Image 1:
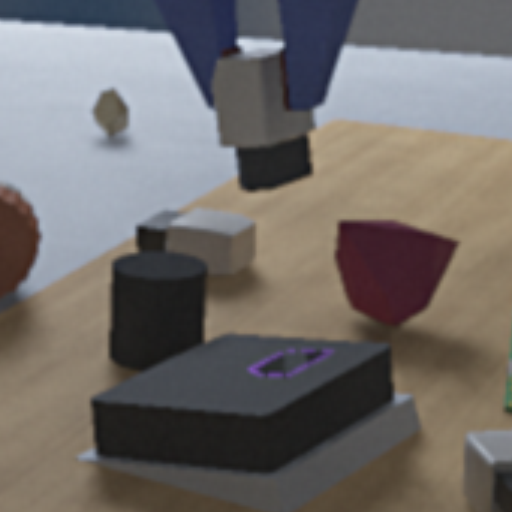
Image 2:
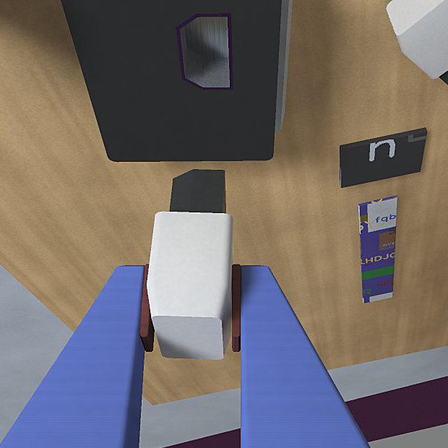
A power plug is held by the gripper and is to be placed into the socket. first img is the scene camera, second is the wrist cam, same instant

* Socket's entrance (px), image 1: [288, 362]
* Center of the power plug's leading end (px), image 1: [273, 183]
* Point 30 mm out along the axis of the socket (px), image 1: [278, 246]
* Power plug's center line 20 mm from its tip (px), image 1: [264, 106]
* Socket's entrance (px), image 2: [205, 54]
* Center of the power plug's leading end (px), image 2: [201, 199]
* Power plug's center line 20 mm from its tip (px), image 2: [194, 278]
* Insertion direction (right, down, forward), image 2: [0.00, -0.88, 0.48]
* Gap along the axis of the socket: 46.3 mm
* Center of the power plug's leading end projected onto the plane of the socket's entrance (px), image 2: [206, 53]
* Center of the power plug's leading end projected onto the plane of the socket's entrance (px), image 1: [288, 362]
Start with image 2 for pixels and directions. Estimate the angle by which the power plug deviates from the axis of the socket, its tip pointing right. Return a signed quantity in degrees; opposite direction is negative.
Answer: 2
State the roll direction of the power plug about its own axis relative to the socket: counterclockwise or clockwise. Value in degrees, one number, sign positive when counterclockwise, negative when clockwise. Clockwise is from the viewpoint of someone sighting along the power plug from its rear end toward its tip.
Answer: -1
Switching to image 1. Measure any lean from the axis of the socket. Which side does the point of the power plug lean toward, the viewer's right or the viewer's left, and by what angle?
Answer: The viewer's right, 2°
